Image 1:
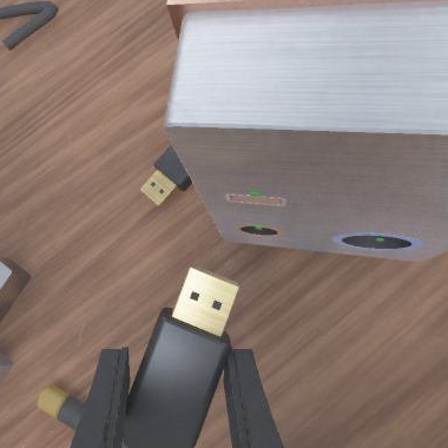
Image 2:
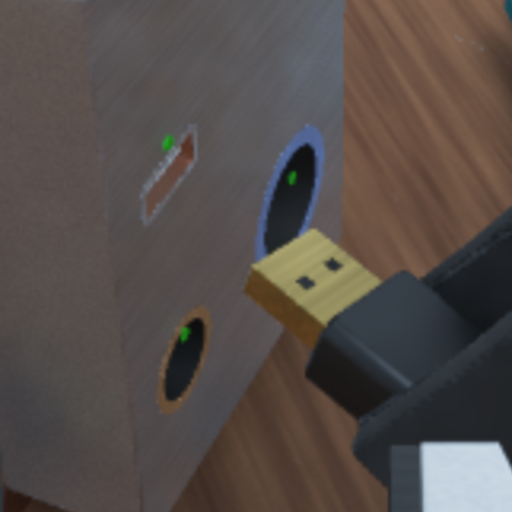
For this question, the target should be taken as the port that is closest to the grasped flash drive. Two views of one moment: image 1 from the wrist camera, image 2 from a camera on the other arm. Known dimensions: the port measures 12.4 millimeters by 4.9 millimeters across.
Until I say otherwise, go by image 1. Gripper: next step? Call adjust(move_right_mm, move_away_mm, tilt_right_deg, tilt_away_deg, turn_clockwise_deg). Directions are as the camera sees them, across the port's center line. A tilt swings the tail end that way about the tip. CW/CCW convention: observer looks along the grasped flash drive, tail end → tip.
adjust(7.9, -0.6, 15, -14, -13)
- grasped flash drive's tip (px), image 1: (214, 274)
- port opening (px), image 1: (255, 200)
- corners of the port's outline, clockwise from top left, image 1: (229, 195), (282, 199), (281, 205), (230, 200)
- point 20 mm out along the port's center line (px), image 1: (248, 285)
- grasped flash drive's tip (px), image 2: (278, 258)
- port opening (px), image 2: (169, 174)
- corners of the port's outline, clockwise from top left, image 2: (191, 130), (193, 159), (146, 220), (144, 191)
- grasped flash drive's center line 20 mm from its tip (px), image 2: (406, 362)
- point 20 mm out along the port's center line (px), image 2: (315, 219)
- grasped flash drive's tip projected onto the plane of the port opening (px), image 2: (138, 214)
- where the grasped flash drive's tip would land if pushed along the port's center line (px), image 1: (222, 197)
